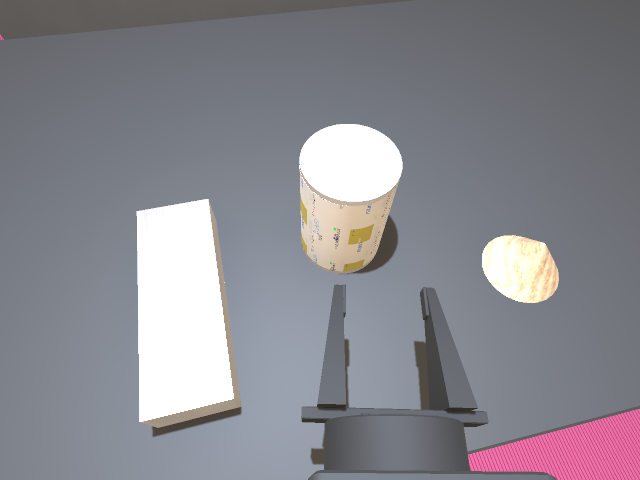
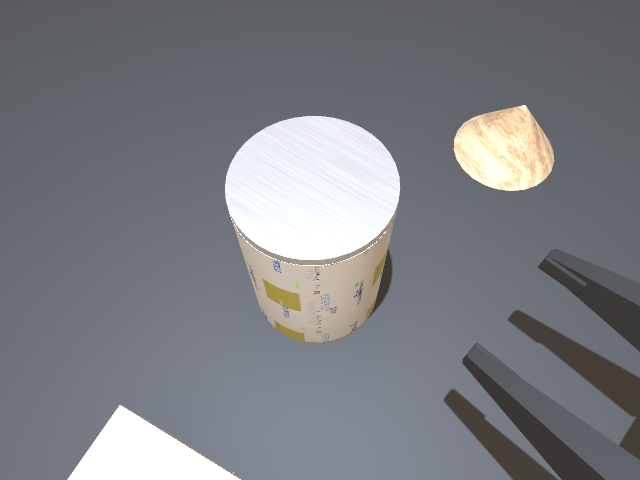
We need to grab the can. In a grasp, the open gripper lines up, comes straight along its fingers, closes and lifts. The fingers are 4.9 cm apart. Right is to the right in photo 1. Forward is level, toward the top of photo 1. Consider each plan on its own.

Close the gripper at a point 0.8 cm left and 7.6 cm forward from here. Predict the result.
A finger hits the can on the way in.

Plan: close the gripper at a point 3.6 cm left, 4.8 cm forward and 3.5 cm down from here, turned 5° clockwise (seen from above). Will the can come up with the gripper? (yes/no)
no

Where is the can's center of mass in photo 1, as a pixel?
(344, 205)

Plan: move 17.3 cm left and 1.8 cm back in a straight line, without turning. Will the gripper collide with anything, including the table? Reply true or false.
false
